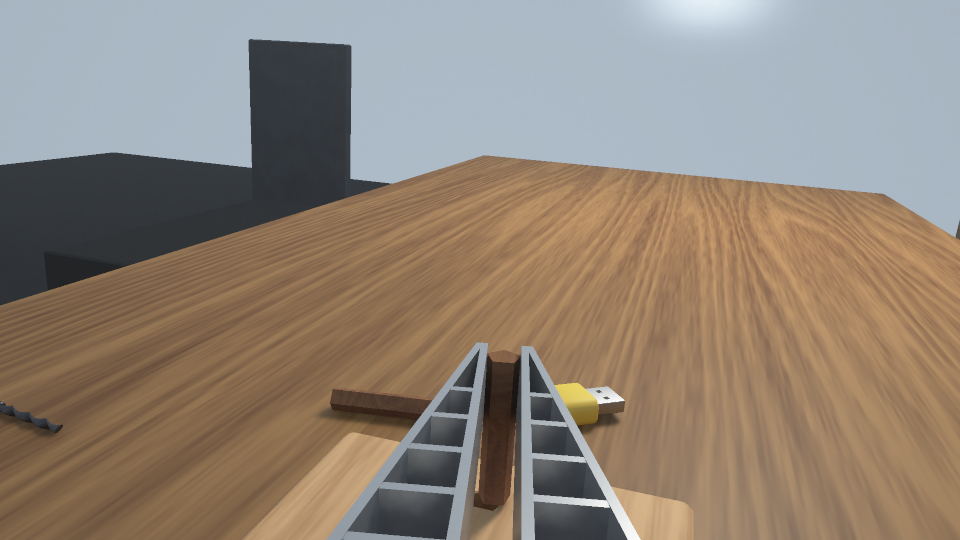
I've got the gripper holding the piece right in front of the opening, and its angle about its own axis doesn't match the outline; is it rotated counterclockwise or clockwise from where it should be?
It's rotated 13.0° counterclockwise from where it should be.
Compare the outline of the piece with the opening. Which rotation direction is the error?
Counterclockwise
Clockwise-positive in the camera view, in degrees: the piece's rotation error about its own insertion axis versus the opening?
-13.0°
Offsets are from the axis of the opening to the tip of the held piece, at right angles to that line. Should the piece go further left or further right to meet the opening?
left
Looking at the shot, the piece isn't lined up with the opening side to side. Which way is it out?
Right
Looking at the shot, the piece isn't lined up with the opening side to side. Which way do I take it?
Left
